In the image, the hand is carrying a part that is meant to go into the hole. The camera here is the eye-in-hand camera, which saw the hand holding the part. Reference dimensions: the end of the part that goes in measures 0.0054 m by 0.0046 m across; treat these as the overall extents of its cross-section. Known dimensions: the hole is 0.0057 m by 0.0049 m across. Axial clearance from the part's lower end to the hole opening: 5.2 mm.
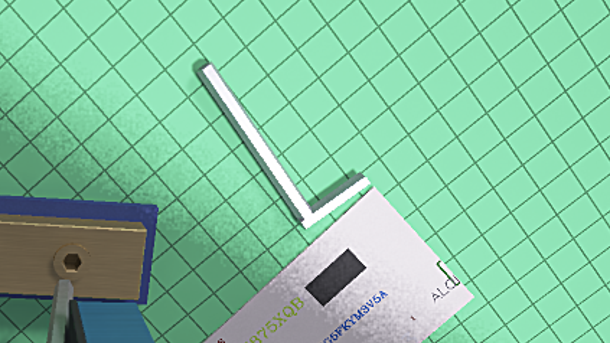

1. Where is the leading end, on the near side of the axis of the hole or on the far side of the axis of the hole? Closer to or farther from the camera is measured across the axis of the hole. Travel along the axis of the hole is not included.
Far side

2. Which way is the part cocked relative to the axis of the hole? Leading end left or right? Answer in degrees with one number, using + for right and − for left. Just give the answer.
5

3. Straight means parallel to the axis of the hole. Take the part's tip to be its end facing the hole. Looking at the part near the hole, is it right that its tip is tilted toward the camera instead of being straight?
No

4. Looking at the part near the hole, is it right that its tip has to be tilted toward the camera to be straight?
Yes

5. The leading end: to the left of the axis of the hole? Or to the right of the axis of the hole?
Left

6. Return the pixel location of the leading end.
(64, 286)

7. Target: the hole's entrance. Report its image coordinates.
(72, 262)

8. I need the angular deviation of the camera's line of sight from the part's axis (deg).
19 deg

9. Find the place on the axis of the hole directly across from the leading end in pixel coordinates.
(73, 268)

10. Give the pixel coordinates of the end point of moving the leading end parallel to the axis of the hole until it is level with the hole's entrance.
(62, 280)

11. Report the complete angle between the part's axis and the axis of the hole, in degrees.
7 deg
